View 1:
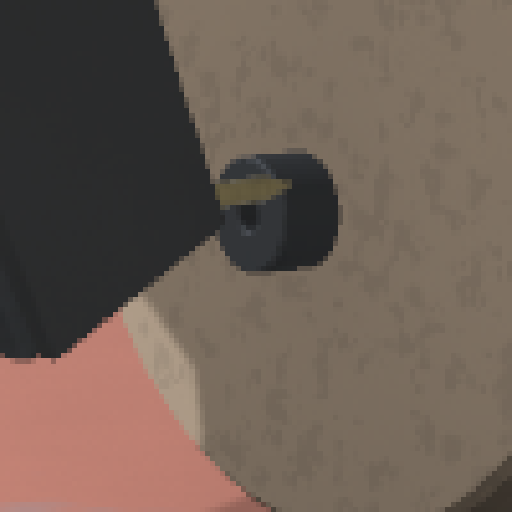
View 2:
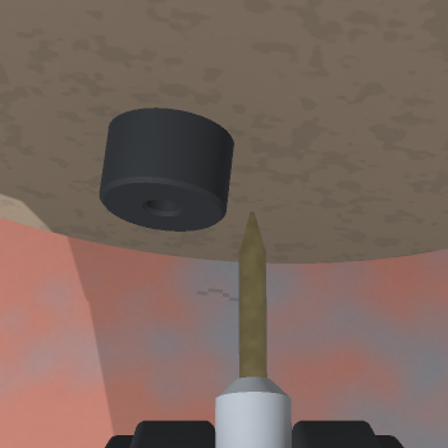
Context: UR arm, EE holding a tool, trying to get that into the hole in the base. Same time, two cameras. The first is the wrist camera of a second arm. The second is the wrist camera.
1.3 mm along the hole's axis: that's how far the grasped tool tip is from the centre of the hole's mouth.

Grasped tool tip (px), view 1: (290, 184)
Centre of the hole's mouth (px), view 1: (247, 215)
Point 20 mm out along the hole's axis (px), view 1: (87, 231)
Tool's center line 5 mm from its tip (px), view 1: (254, 189)
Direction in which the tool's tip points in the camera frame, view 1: [0.74, -0.11, 0.67]
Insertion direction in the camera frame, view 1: [0.81, -0.08, 0.59]
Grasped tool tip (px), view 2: (252, 212)
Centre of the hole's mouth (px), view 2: (162, 208)
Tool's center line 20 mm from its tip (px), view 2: (253, 428)
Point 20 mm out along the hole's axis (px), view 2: (136, 411)
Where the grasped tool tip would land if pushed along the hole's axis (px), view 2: (253, 199)
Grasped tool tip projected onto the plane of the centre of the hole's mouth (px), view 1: (300, 183)
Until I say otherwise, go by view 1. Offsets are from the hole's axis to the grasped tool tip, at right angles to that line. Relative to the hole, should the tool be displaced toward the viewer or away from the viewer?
Away from the viewer
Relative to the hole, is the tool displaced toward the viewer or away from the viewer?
Toward the viewer
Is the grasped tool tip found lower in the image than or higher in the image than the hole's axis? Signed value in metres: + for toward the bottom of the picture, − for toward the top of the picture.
-0.0027
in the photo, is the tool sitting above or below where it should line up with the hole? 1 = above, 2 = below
1
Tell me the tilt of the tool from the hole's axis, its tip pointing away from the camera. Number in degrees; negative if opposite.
5.8
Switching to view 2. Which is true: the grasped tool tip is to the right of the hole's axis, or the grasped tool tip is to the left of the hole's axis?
Right
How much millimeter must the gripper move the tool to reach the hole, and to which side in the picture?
8.4 mm to the left
